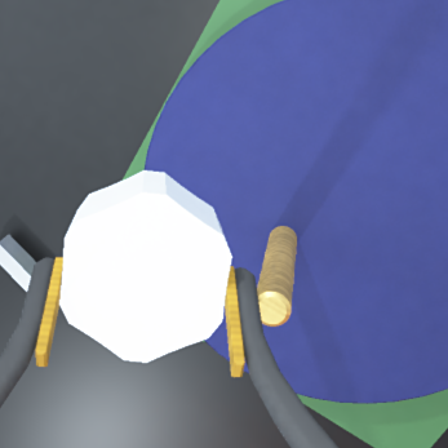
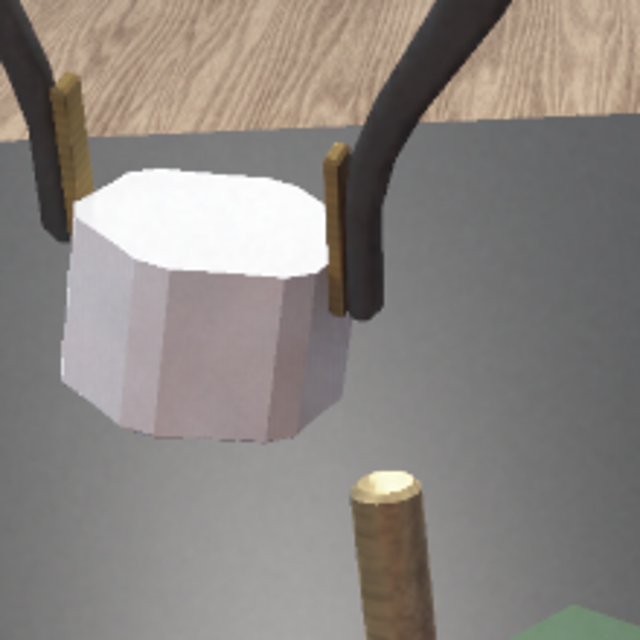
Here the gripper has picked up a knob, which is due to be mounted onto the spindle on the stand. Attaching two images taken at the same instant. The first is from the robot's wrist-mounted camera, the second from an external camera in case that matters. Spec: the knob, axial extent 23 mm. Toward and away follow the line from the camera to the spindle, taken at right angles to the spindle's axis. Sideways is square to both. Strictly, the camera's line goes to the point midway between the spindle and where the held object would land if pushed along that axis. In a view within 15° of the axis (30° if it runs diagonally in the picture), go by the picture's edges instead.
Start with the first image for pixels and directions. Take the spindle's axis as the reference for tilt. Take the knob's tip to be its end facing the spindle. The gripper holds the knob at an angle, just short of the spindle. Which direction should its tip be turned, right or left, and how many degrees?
Right, 12 degrees

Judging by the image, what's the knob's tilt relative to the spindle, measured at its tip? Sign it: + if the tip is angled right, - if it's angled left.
-12°

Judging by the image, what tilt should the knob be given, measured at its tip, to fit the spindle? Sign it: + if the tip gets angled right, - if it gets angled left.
12°

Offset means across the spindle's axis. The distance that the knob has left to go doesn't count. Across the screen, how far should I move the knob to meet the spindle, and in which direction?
32.4 mm to the right

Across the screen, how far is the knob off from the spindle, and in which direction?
32.4 mm to the left

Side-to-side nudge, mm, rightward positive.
32.4 mm

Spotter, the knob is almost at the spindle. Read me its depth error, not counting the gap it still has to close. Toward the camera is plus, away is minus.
+4.2 mm

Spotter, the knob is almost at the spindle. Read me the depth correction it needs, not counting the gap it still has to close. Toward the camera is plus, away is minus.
-4.2 mm
